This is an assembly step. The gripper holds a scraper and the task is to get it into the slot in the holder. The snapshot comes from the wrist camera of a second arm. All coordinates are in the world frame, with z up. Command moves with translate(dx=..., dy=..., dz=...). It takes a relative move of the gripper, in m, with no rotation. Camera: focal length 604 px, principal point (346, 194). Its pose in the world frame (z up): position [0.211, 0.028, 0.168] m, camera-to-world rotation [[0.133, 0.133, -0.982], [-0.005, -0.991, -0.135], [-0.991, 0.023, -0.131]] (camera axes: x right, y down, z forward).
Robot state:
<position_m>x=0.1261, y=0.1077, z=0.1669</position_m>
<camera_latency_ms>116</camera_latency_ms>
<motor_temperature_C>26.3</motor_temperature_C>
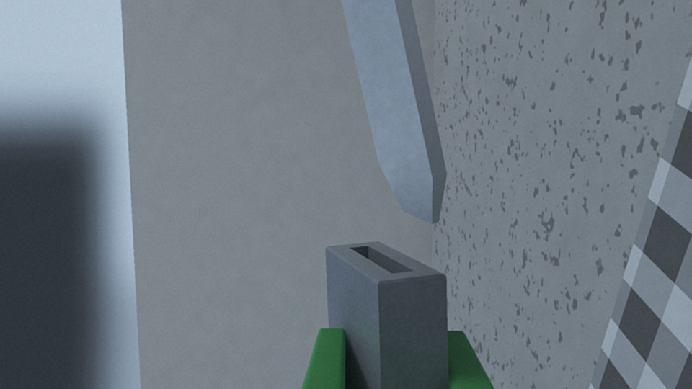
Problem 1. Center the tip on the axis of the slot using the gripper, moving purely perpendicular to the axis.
translate(dx=-0.0096, dy=-0.0004, dz=0.0051)
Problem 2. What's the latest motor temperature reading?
26.3 C
